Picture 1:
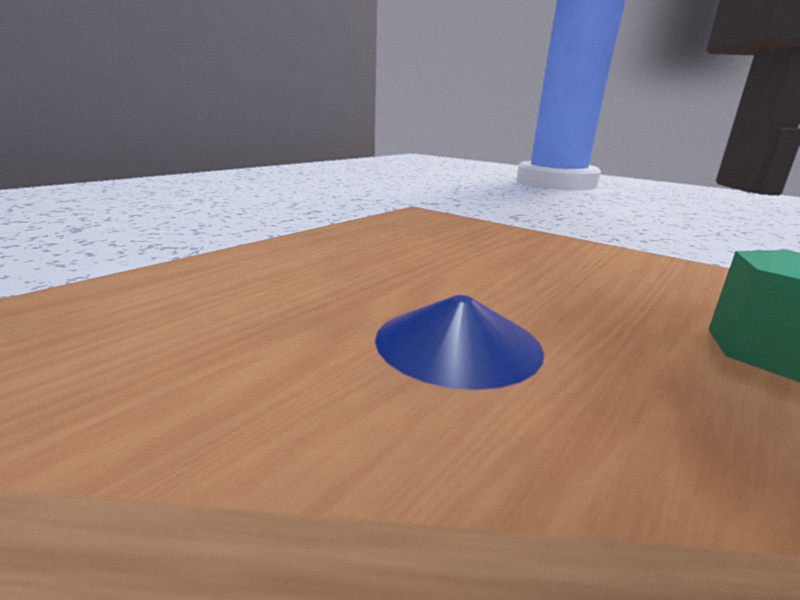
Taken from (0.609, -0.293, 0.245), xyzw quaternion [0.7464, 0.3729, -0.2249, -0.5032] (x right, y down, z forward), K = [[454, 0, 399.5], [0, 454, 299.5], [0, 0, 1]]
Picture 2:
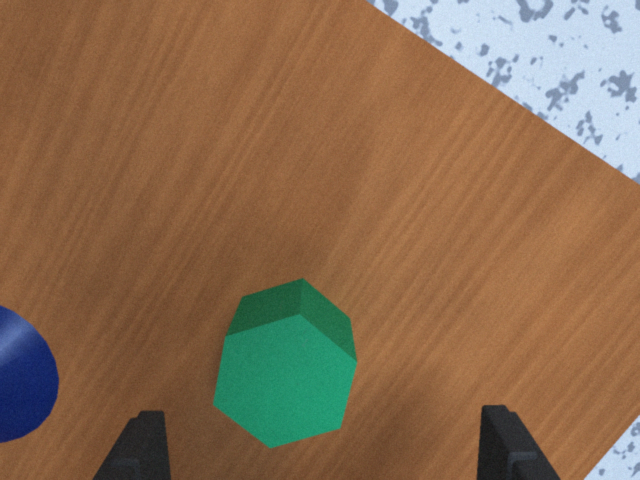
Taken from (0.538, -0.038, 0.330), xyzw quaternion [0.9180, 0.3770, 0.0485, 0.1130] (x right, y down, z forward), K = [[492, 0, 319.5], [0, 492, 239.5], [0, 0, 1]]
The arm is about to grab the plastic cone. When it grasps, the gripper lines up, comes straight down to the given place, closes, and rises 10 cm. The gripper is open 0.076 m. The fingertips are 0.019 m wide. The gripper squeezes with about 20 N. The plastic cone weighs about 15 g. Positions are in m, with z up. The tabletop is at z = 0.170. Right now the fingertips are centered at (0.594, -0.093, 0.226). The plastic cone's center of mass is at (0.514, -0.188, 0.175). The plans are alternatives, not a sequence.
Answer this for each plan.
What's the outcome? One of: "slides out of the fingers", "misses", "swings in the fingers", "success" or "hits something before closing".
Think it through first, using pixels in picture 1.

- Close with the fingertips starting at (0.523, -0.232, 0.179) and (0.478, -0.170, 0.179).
Open fingertips: (370, 369) and (430, 278)
Their height above the table: 0.009 m
Way in: clear.
The fingers overlap it by 0.004 m from their tips.
They meet a corner or a slope.
That's too steep for friction to hold.
Answer: slides out of the fingers

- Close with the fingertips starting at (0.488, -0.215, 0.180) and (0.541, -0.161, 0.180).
Open fingertips: (350, 306) and (575, 324)
Their height above the table: 0.010 m
Way in: clear.
The fingers overlap it by 0.006 m from their tips.
They meet a corner or a slope.
That's too steep for friction to hold.
Answer: slides out of the fingers
